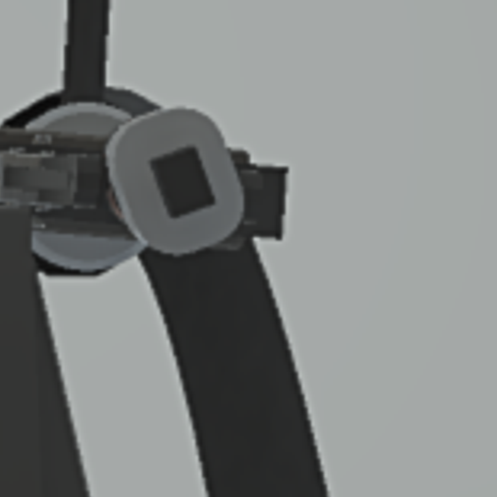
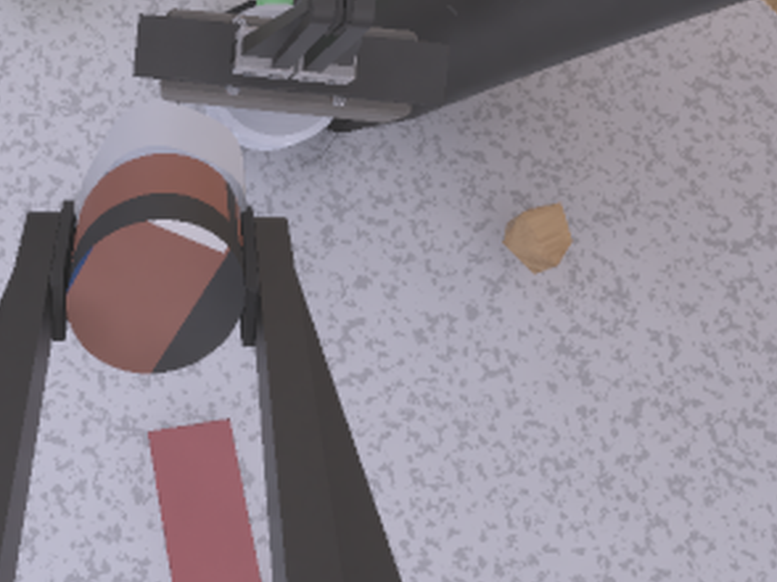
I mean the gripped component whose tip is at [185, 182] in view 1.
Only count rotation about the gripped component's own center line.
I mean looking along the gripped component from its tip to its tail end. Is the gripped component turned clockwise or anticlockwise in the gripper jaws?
anticlockwise
